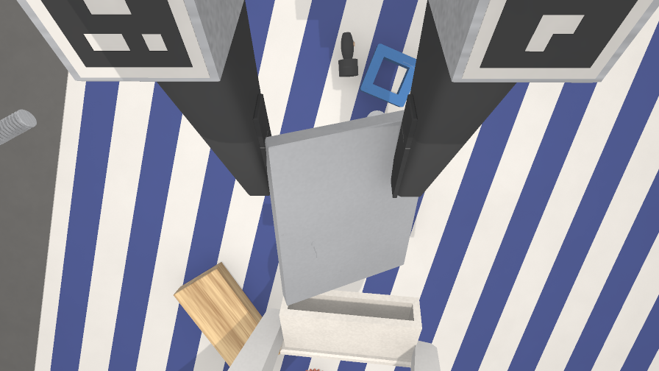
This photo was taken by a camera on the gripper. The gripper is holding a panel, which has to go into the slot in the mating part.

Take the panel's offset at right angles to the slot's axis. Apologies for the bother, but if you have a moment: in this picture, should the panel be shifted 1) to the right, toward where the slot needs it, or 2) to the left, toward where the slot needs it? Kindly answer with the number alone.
1
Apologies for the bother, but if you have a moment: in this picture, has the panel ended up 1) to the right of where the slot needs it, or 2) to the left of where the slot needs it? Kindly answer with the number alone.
2
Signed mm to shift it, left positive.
-1.8 mm
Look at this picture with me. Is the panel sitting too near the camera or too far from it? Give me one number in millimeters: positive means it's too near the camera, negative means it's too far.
-1.2 mm
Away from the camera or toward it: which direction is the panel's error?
Away from the camera.
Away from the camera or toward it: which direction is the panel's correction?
Toward the camera.
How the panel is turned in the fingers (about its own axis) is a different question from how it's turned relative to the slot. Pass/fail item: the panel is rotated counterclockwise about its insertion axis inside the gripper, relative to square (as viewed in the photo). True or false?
True
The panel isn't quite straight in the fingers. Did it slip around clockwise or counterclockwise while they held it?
It slipped around counterclockwise, 24 degrees.
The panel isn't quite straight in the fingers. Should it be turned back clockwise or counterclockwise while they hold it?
It should be turned back clockwise, 24 degrees.
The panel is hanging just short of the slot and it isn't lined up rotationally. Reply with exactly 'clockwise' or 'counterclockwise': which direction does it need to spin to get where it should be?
clockwise
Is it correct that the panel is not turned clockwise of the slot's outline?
Yes
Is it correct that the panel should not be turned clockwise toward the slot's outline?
No
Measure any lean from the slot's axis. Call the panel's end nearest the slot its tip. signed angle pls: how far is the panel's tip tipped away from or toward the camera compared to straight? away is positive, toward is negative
-2°
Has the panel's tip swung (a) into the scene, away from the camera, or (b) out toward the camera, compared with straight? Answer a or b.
b
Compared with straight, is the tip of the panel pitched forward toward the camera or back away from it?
The tip is pitched forward toward the camera.
